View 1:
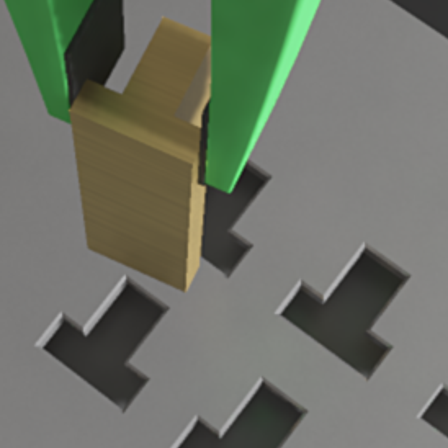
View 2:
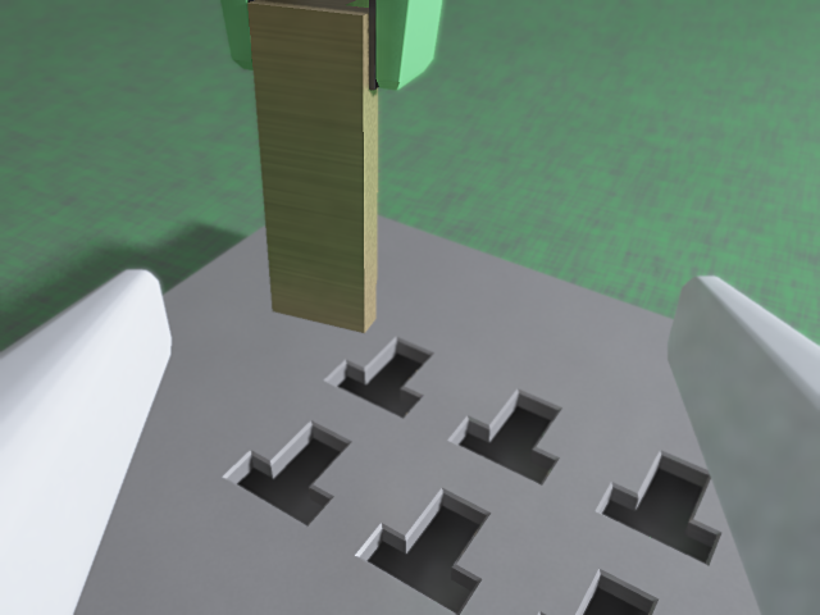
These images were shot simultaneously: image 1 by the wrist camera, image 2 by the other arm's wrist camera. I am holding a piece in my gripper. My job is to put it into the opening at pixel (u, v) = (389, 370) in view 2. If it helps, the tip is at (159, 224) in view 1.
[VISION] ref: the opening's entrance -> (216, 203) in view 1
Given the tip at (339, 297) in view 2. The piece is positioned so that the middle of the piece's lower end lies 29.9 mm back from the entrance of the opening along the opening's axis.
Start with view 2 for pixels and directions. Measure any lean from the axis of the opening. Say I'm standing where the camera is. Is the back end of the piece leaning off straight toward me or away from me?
Away
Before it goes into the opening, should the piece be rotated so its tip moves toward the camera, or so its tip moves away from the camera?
It should be rotated so its tip moves away from the camera.
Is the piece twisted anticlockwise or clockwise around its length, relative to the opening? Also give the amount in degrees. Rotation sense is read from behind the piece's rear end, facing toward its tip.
12.2° anticlockwise
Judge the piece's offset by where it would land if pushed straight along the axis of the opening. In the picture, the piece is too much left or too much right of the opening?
Too much left
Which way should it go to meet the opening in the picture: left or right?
Right
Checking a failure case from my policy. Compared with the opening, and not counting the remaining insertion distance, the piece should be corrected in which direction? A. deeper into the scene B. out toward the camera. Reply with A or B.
A
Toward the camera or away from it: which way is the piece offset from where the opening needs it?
Toward
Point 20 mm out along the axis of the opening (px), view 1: (216, 171)
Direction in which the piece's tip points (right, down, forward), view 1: [0.04, 0.32, 0.95]
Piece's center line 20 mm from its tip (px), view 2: (336, 195)
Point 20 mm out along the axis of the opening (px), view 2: (388, 298)
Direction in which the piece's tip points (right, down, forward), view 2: [-0.03, 0.85, 0.53]
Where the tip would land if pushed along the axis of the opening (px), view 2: (347, 413)
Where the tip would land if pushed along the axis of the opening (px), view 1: (165, 266)
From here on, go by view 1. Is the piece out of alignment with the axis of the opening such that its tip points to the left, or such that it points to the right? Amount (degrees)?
2.2° left
